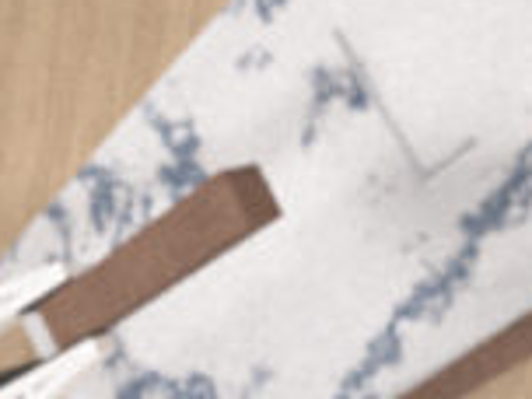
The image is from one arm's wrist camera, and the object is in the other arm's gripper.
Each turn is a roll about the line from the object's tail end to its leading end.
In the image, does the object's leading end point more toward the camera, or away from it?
Toward
